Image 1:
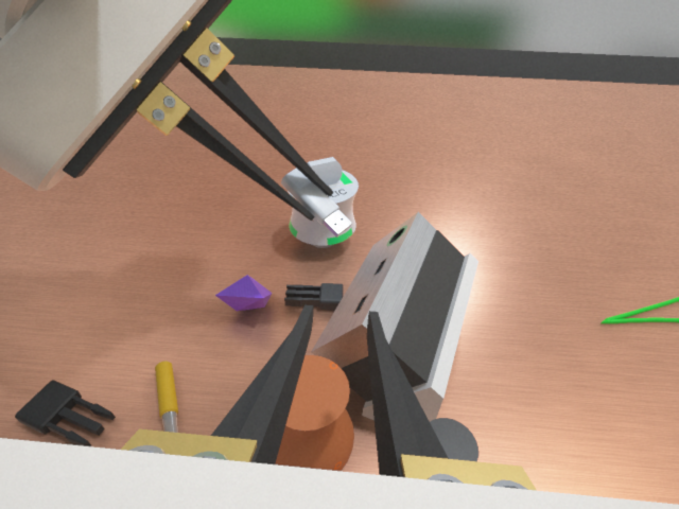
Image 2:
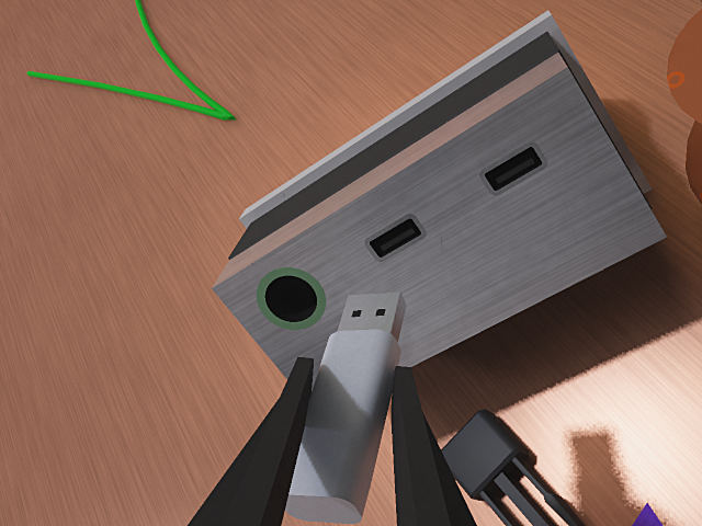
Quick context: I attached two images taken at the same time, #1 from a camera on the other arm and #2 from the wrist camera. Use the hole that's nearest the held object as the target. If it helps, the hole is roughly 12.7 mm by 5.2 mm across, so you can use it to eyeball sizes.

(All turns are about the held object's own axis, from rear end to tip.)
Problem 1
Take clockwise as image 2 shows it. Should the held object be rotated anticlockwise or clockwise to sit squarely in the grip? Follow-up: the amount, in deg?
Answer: 22° clockwise

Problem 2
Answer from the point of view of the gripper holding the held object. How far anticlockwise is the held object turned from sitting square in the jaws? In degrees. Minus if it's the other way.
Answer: 22
